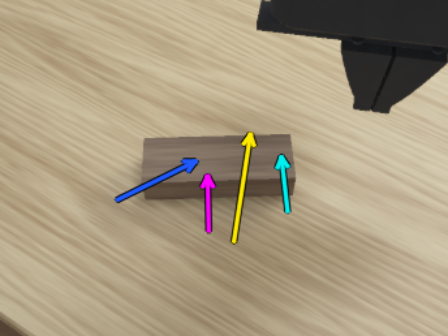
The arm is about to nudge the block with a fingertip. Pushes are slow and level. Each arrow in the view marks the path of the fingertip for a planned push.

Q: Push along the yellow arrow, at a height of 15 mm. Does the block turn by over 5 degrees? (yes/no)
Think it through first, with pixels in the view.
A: The push goes from (233, 241) to (250, 134).
In the view, it goes mostly up.
The center of mass is at (218, 166).
The push's line passes right of the center of mass.
Pushing up, right of the center of mass, turns it counterclockwise.
Answer: yes
